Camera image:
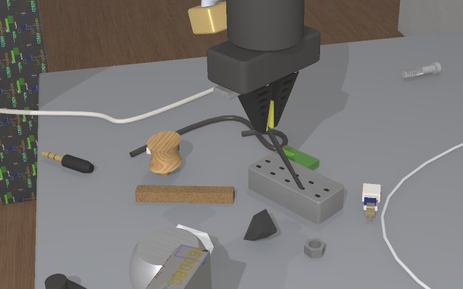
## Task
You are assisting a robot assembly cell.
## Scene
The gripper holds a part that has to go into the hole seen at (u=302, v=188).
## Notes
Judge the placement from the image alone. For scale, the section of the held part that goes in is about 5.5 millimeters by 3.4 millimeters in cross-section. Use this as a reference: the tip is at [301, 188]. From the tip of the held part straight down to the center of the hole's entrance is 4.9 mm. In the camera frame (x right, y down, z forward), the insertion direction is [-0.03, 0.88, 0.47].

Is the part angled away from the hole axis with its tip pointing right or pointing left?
Right
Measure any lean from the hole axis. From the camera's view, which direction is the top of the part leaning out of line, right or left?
Left
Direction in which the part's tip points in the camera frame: [0.45, 0.83, 0.34]
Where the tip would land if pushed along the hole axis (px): [301, 193]
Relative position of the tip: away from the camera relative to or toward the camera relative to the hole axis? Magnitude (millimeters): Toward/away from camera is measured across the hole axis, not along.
Toward, 8.0 mm
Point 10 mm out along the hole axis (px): [302, 179]
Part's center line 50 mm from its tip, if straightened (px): [302, 140]
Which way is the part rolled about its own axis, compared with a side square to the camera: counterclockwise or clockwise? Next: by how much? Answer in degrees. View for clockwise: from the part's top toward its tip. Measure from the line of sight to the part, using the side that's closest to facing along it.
Unclear from this view: somewhere between 6.0° counterclockwise and 76.0° counterclockwise. A closer look or another angle would help.
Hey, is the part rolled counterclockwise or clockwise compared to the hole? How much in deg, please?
Can't tell exactly from this view: somewhere between 66.0° clockwise and 3.0° counterclockwise. A closer look or another angle would help.
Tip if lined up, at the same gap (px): [302, 183]
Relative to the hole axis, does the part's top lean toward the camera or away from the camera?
Away
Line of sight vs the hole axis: 56.1°
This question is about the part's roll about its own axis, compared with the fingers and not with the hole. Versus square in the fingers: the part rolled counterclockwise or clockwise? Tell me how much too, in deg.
Hard to tell from this view: probably between 51.0° clockwise and 19.0° counterclockwise. A closer look or another angle would help.
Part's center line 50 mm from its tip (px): [275, 143]
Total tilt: 28.6°
